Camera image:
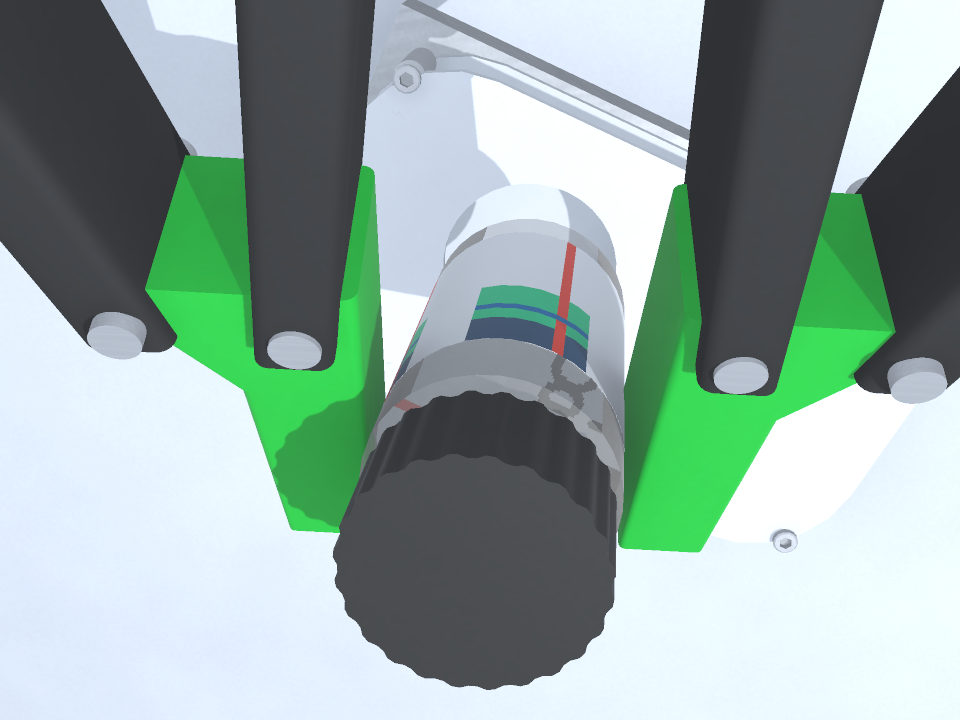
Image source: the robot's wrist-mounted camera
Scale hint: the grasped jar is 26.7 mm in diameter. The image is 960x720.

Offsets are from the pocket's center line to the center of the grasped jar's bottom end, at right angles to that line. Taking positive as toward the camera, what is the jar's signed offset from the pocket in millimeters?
+4.3 mm
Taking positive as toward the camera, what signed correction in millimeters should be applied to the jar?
-4.3 mm
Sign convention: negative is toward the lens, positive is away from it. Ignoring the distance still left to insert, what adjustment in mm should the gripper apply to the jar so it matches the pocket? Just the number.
4.3
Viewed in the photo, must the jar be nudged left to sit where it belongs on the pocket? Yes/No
Yes
